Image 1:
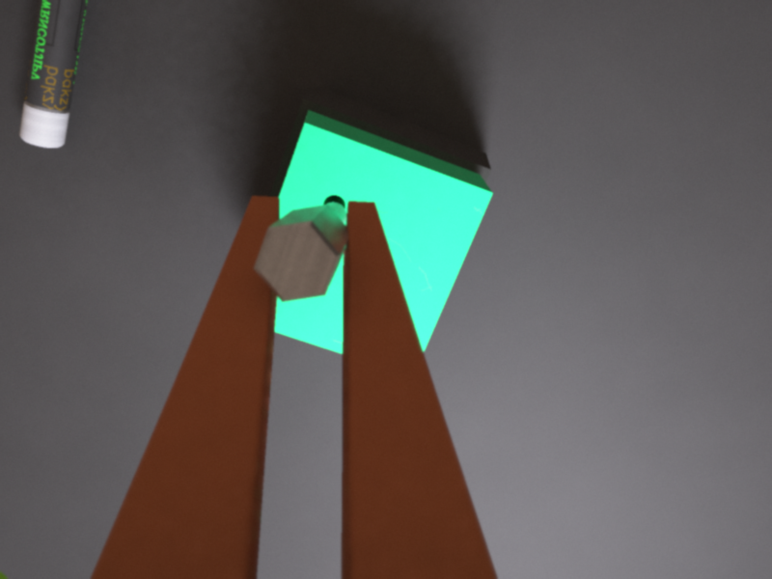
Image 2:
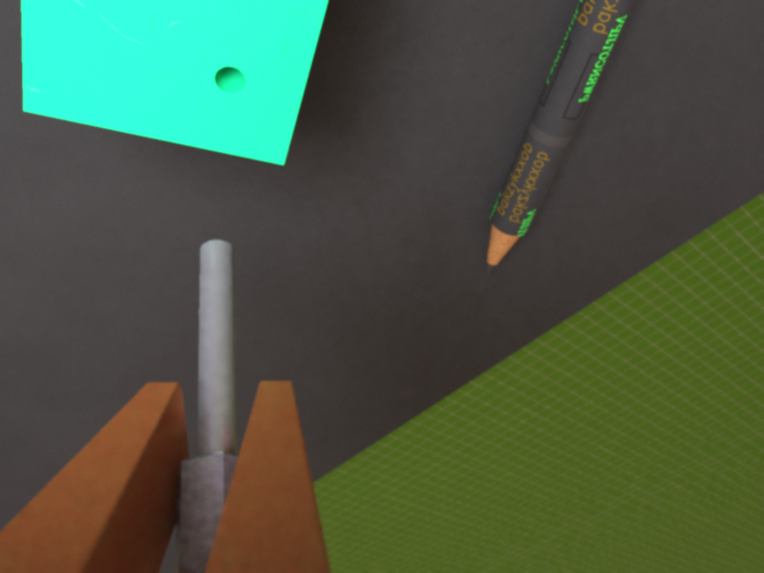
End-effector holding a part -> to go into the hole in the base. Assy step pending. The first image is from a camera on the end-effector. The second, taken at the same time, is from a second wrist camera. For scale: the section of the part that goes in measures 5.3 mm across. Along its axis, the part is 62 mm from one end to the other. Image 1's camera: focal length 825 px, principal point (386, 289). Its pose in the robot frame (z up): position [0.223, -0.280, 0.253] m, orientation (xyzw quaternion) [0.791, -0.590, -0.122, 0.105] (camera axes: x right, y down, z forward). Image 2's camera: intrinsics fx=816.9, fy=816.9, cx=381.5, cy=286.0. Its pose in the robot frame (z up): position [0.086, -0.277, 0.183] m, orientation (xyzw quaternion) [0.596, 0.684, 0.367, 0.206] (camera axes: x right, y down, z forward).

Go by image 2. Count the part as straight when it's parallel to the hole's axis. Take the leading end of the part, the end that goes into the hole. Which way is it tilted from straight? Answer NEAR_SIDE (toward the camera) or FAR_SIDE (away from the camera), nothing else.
NEAR_SIDE

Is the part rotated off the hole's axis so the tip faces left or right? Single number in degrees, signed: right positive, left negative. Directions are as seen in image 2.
-6

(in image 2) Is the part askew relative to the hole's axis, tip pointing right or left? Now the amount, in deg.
6 deg left

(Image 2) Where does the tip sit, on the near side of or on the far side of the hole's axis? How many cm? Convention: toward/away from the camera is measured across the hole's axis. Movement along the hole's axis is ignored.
0.73 cm to the far side
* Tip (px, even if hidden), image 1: (333, 215)
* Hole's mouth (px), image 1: (334, 205)
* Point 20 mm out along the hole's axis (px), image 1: (333, 228)
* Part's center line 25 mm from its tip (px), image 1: (322, 229)
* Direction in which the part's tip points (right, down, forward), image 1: [0.01, -0.19, 0.98]
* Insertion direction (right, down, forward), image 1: [-0.05, -0.35, 0.93]
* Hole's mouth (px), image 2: (230, 79)
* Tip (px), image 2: (217, 246)
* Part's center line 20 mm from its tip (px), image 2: (217, 357)
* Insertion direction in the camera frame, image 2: [-0.04, -0.73, 0.68]
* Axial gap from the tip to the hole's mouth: 3.58 cm
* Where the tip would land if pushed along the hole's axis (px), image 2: (235, 114)
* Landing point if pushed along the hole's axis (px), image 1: (335, 175)

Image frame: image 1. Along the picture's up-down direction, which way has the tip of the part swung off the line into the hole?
Downward

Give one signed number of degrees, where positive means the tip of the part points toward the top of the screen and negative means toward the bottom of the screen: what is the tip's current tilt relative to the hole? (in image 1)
-10
